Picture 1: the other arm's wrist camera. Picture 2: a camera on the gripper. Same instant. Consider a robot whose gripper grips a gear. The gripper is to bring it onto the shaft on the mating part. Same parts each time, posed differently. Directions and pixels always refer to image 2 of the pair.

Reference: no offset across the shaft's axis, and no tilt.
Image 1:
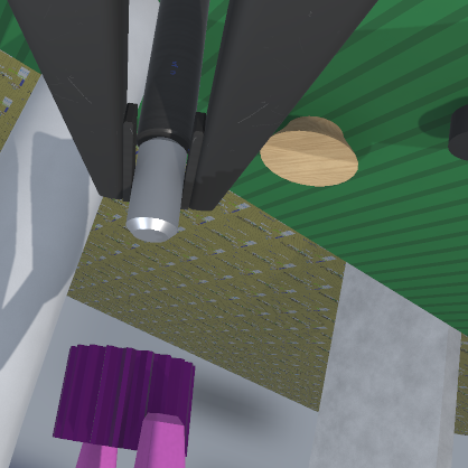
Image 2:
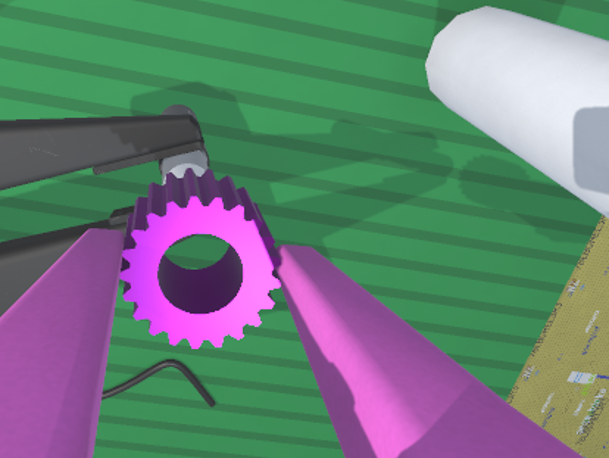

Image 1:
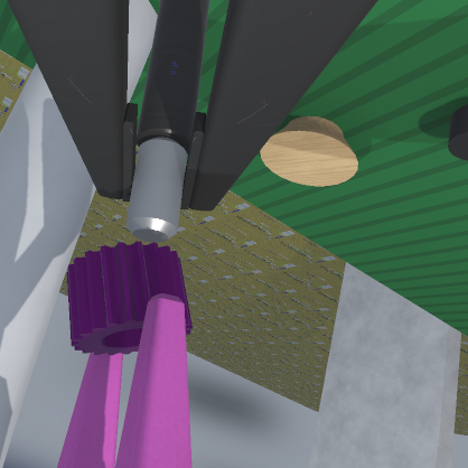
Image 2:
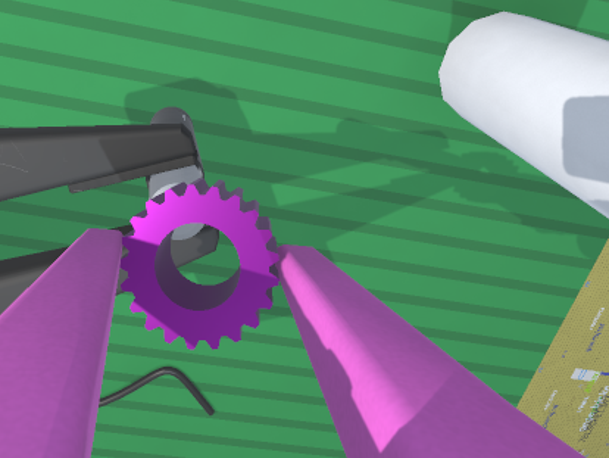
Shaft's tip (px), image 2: (178, 215)

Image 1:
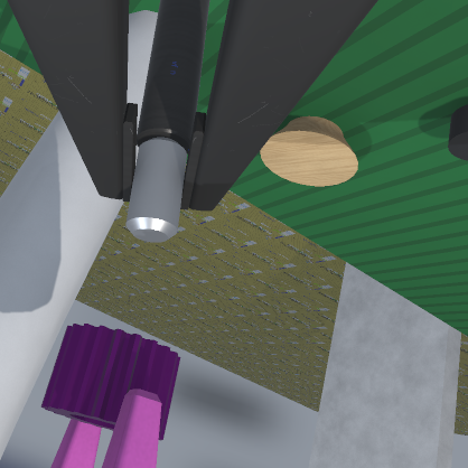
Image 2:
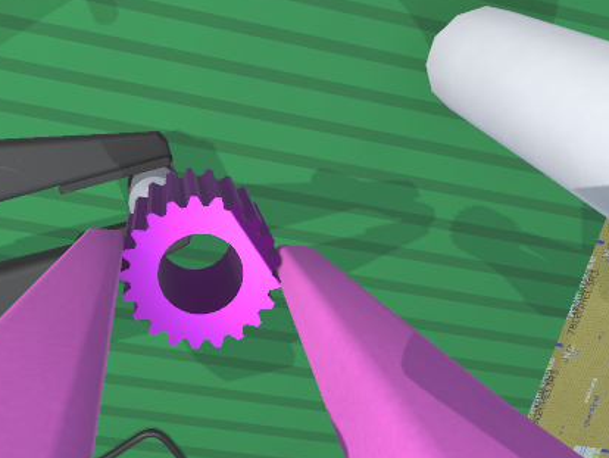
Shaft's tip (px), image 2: (154, 204)
